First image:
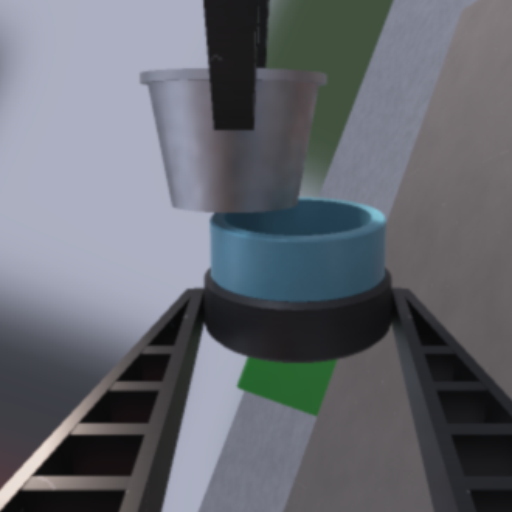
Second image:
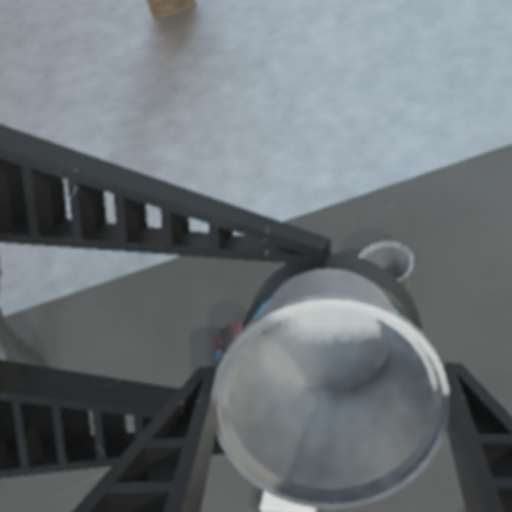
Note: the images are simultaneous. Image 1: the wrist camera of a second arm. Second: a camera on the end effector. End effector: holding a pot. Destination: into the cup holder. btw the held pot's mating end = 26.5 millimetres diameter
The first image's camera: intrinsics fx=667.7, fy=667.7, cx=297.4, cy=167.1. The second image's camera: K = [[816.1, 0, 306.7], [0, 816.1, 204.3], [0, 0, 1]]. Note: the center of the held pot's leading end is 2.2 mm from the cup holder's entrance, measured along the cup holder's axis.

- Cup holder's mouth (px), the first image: [297, 215]
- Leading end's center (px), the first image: [235, 203]
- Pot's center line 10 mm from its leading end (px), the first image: [234, 156]
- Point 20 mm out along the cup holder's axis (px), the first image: [297, 121]
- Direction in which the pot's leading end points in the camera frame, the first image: [0.00, 1.00, 0.08]
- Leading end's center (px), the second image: [328, 332]
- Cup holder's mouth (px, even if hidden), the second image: [324, 387]
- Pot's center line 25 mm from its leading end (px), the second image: [330, 401]
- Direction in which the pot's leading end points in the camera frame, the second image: [0.02, -0.30, 0.95]
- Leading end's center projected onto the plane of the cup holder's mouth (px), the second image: [329, 327]
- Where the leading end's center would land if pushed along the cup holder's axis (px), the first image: [235, 214]
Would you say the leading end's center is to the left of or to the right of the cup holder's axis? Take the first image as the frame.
Left
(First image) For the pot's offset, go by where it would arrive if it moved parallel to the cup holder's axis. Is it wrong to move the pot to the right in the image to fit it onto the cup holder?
No
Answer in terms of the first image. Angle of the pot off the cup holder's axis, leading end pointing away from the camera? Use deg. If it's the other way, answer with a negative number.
-5.6
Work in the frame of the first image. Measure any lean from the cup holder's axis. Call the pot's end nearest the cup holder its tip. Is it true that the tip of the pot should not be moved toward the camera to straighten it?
Yes
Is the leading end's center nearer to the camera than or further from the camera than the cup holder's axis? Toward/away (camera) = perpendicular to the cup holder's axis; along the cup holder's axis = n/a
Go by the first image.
Further
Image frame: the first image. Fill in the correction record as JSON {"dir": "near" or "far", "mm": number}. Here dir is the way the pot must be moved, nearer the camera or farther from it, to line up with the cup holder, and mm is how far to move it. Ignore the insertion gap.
{"dir": "near", "mm": 1.9}
